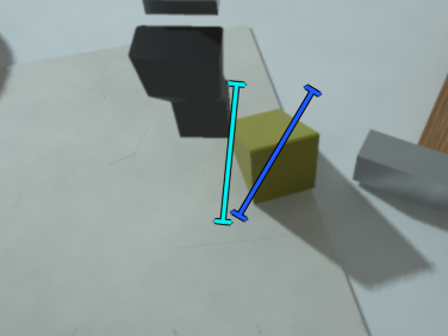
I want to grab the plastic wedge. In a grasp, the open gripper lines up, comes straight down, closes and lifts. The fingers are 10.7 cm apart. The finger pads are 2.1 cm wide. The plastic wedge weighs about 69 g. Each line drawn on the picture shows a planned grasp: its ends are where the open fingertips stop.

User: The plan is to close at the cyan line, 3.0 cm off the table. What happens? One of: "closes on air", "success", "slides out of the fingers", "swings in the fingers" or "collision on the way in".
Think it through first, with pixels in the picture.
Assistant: Open fingertips: [222, 221] and [236, 84]
Way in: clear.
The fingers overlap it by 1.3 cm from their tips.
They meet a corner or a slope.
That's too steep for friction to hold.
Answer: slides out of the fingers
